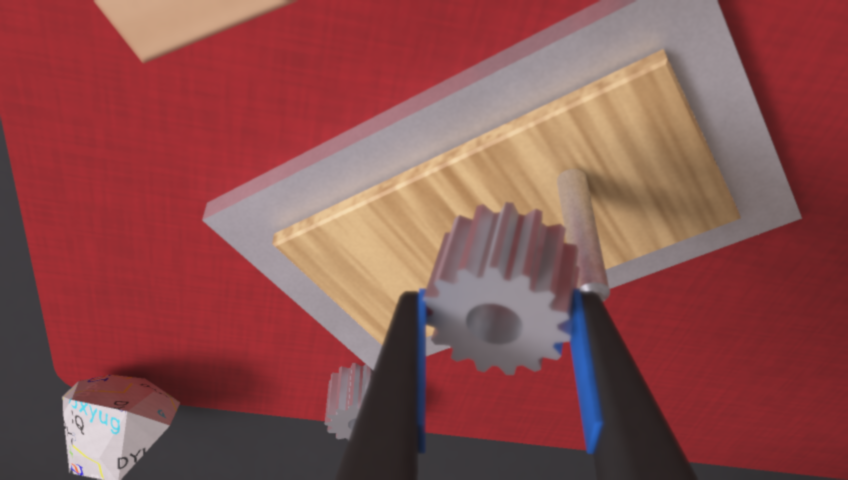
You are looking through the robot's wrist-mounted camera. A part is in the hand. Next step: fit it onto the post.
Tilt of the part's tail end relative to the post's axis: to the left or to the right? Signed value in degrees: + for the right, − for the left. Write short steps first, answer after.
Leading end at (509, 257)
10 mm back along its center line: (498, 304)
If it were straight, that would be at (514, 310)
The difference has a component of 14.6 px to the left
At about 7.22 px/mm, that's 14.6 / 7.22 = 2.0 mm
Its tail end leans asin(2.0 / 10) = 12° that way, so its leading end points to the right
Final answer: -12

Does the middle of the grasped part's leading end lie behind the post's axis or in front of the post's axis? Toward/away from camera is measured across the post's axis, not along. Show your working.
Leading end at (509, 257), post at (593, 298)
Gap along the axis ≈ 9.2 mm
Pushed straight on, it lands at (505, 214)
Its miss has a component of 95.2 px toward the viewer
Scale that way ≈ 4.1 px/mm
Offset = 95.2 / 4.1 = 23.2 mm
Final answer: in front

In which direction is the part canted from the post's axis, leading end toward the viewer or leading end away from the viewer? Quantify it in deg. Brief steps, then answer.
Leading end at (509, 257)
10 mm back along its center line: (498, 304)
If it were straight, that would be at (514, 310)
The difference has a component of 5.9 px toward the viewer
At about 4.62 px/mm, that's 5.9 / 4.62 = 1.3 mm
Its tail end leans asin(1.3 / 10) = 7° that way, so its leading end points away from the viewer
Final answer: away, 7°
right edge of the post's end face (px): (604, 297)
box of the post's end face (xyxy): [583, 291, 604, 305]
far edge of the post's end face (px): (594, 305)
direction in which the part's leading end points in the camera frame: [0.22, -0.64, 0.74]
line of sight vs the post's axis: 51°
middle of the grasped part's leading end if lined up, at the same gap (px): (601, 340)
